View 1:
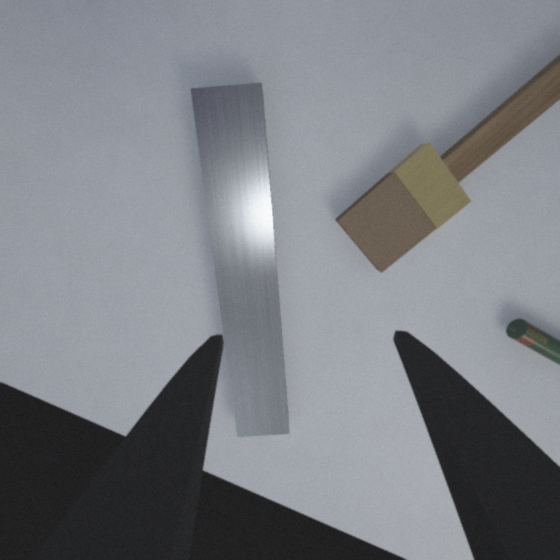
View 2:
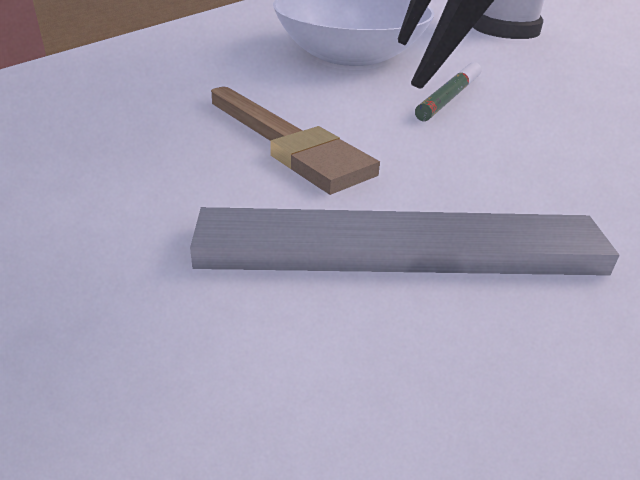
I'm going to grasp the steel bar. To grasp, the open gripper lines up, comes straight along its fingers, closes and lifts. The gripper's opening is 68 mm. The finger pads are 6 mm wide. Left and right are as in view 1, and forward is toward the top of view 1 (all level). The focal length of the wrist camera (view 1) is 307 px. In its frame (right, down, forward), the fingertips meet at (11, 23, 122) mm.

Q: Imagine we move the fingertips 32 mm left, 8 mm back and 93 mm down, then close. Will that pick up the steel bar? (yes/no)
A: yes

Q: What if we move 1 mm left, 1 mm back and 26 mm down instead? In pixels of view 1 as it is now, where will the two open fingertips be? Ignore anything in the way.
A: (231, 315) and (372, 312)

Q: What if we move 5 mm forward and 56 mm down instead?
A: (240, 286) and (359, 283)
